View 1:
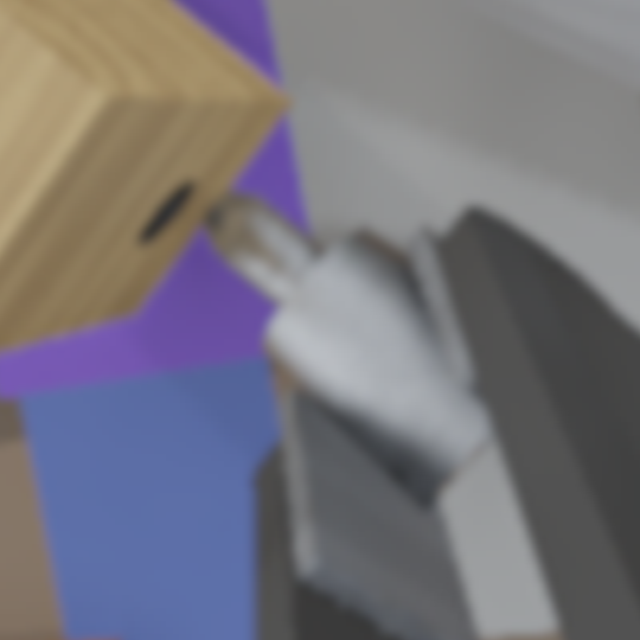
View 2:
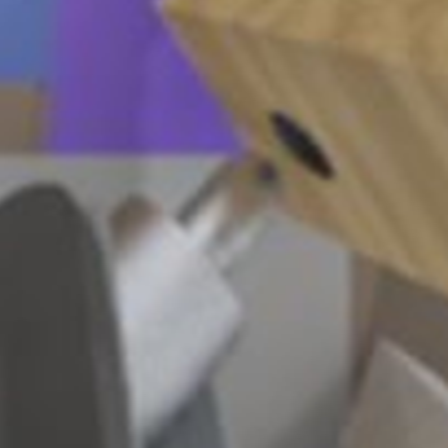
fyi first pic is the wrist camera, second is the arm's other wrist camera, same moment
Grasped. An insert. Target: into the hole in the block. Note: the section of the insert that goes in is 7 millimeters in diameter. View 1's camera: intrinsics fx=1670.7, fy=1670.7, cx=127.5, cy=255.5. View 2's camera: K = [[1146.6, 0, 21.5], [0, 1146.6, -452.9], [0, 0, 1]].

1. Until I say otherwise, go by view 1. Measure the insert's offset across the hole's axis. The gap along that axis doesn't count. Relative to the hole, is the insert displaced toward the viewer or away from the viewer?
Away from the viewer
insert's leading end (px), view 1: (217, 207)
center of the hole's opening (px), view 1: (167, 212)
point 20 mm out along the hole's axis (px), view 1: (328, 351)
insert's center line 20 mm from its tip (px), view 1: (377, 341)
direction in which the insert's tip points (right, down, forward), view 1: [-0.73, -0.63, 0.26]
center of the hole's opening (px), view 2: (301, 145)
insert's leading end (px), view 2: (268, 168)
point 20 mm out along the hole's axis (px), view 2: (160, 303)
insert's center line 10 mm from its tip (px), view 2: (202, 243)
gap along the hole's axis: 2.3 mm
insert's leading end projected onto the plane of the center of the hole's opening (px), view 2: (283, 152)
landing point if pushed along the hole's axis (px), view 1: (199, 192)
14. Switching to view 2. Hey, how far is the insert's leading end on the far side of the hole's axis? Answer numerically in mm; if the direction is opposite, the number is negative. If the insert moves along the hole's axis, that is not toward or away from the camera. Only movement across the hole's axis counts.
5.4
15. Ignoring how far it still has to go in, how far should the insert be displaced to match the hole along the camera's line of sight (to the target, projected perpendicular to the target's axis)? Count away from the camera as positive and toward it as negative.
-5.4 mm
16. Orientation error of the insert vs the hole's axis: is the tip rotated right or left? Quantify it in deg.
0°
